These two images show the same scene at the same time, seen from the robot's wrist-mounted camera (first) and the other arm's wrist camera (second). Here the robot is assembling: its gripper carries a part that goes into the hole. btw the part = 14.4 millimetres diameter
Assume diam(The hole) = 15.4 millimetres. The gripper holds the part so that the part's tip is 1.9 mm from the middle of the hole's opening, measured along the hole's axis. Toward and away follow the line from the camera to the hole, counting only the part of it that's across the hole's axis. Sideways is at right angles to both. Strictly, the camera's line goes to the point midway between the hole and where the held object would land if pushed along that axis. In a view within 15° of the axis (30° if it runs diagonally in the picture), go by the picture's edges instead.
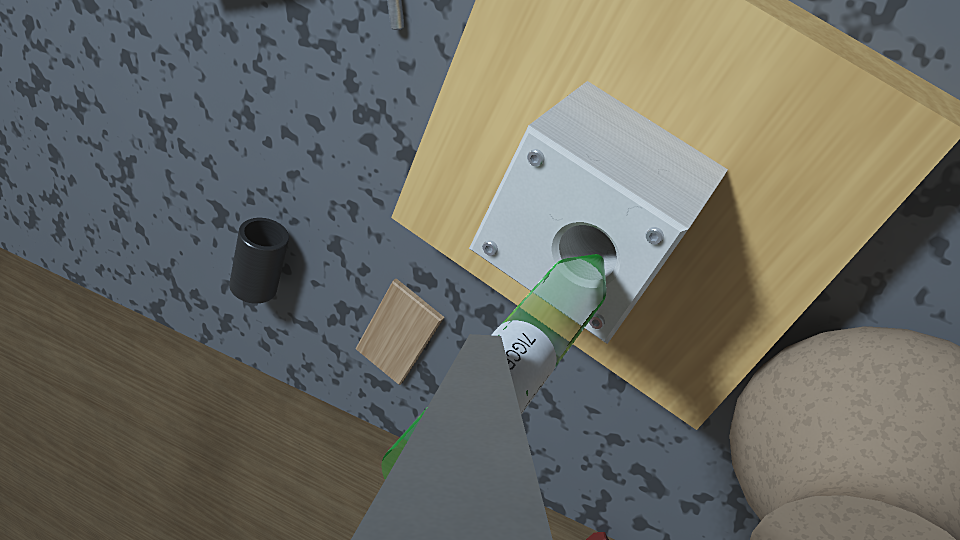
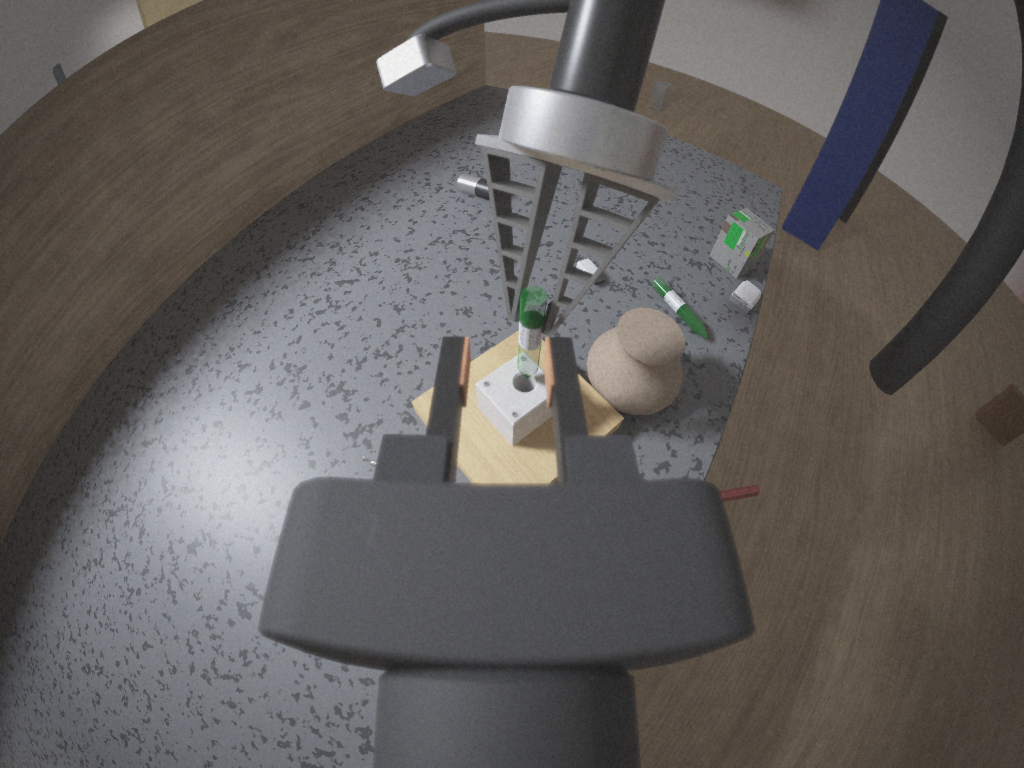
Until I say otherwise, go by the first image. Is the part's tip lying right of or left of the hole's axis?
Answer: right
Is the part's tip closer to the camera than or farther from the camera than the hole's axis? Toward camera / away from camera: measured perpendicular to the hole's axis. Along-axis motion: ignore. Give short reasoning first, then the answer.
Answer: The first image: tip at (597, 260), hole at (585, 255)
The second image: tip at (527, 376), hole at (525, 382)
Let g be the gap along the axis, d the offset away from the first image's camera, and s the offset to the right in the first image
s ≈ 3.1 mm
In the first image it looks -0.9 mm out along the axis: 0.57 g + 0.82 d - 0.01 s = -0.9
In the second image it looks 4.2 mm out along the axis: 0.51 g - 0.68 d + 0.53 s = 4.2
Solving: g = 1.9 mm, d = -2.4 mm
Final answer: closer
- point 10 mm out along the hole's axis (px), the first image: (569, 273)
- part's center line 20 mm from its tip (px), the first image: (565, 300)
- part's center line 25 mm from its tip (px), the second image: (528, 356)
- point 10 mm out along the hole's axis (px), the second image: (525, 374)
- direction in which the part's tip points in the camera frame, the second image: [-0.01, 0.50, 0.86]
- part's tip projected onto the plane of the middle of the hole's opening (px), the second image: (527, 377)
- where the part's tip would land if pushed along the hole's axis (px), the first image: (600, 257)
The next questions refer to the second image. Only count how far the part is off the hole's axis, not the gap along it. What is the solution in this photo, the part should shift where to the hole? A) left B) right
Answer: A
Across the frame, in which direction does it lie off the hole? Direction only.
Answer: right
